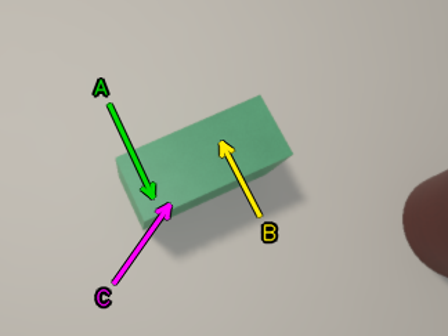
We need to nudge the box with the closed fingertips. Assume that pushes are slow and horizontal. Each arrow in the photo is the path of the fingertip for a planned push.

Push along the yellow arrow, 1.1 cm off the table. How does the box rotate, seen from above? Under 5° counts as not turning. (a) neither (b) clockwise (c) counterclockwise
c
